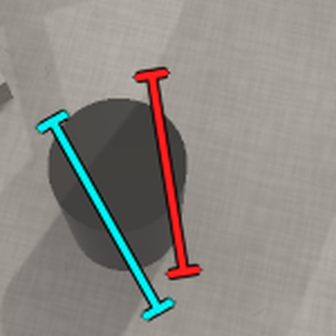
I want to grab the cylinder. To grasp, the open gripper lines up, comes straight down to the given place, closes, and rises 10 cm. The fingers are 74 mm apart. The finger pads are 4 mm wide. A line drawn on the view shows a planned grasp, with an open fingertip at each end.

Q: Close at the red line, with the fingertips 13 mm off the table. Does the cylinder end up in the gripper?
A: No.
